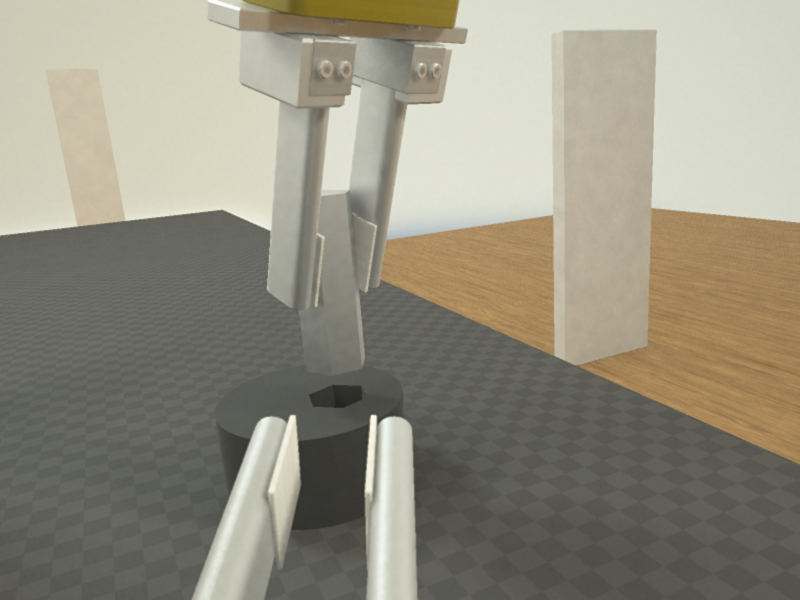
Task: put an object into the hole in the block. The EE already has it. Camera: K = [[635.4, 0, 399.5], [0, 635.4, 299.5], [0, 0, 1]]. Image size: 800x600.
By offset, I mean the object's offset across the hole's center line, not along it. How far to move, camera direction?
6.3 mm away from the camera.
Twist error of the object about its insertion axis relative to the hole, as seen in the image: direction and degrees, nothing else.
clockwise 17°
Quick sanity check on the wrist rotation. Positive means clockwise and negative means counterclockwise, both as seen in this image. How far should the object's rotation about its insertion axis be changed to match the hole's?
-17°
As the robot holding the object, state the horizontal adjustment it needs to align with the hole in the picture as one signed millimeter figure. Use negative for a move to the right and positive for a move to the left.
+0.7 mm
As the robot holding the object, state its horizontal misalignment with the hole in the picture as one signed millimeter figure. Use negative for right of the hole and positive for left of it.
-0.7 mm
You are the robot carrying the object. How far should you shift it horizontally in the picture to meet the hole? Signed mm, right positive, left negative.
-0.7 mm
